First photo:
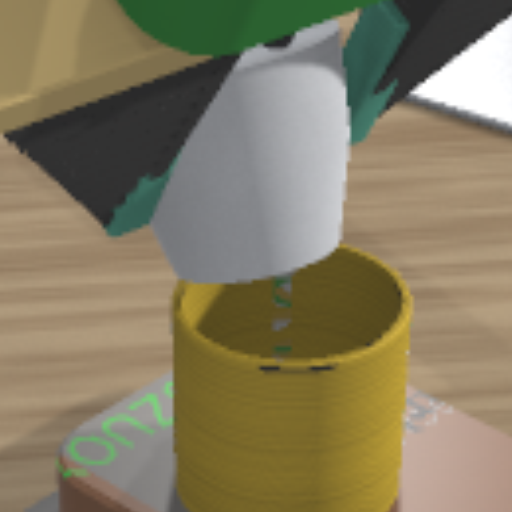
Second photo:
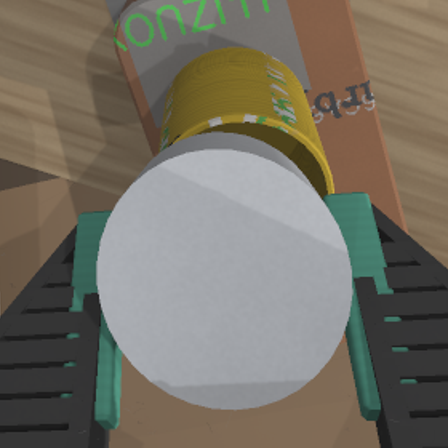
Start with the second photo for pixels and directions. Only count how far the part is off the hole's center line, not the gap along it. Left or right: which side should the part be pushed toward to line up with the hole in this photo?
right
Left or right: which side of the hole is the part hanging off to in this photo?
left
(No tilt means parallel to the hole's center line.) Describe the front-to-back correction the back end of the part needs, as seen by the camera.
Leaning away from the camera
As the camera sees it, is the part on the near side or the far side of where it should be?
the near side
